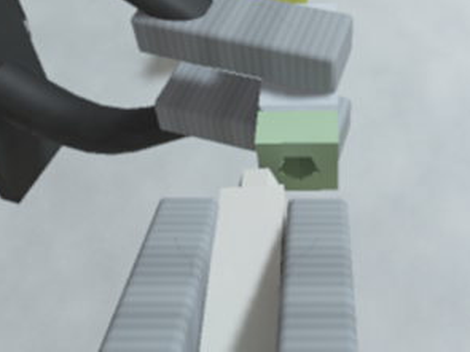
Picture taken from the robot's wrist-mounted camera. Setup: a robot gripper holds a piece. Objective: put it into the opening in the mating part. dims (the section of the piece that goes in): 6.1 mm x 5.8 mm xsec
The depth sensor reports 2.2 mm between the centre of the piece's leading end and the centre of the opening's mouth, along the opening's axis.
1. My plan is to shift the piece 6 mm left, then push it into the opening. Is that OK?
No. That move goes the wrong way. Tilt the piece's tail end 3.4° away from the camera, pivoting on its tip. Shift the piece 6 mm right. Then push it straight in.
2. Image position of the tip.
(257, 179)
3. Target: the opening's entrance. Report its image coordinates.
(298, 167)
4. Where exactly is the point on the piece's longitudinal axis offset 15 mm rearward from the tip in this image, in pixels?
(250, 274)
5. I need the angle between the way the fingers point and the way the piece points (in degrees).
21.0
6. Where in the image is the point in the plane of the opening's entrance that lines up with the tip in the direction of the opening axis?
(258, 166)
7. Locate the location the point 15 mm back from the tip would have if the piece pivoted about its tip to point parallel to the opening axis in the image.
(248, 278)
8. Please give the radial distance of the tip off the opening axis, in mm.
6
